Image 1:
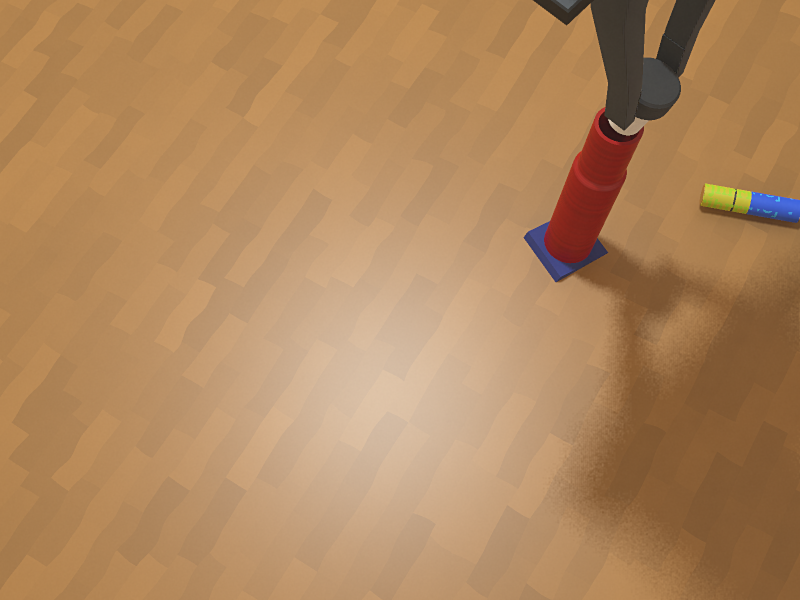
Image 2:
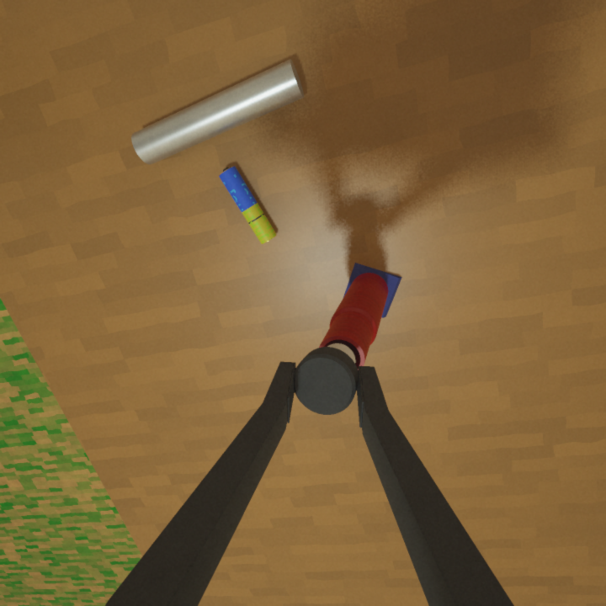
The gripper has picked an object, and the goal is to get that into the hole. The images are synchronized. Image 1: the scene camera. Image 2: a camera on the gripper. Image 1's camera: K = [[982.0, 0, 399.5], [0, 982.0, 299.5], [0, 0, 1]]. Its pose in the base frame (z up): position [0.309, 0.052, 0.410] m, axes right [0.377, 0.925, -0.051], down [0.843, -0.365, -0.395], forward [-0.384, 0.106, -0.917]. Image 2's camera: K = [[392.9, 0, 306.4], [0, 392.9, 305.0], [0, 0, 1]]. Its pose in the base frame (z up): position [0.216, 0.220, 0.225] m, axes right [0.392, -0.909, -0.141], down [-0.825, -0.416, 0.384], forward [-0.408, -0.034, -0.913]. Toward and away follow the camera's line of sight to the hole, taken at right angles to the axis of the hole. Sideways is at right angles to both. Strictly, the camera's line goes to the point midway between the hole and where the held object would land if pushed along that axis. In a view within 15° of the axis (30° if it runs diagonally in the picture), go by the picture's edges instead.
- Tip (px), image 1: [625, 119]
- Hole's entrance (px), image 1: [619, 125]
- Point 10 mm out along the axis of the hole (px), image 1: [626, 108]
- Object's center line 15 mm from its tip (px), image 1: [641, 98]
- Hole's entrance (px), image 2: [340, 357]
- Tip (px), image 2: [338, 360]
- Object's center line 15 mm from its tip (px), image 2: [330, 373]
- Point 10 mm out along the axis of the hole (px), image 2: [335, 370]
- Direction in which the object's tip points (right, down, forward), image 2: [0.26, -0.18, 0.95]
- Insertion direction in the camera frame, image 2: [0.27, -0.34, 0.90]
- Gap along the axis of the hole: 4.4 mm
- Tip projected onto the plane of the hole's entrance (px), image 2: [340, 355]
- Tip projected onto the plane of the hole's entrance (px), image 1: [621, 126]

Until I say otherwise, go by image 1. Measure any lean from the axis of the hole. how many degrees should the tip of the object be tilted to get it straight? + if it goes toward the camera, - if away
+3°

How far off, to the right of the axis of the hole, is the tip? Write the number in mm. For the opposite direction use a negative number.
1.2

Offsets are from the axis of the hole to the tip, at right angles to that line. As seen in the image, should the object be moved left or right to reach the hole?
Left

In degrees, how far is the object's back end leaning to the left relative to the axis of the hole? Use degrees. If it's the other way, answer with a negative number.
-9
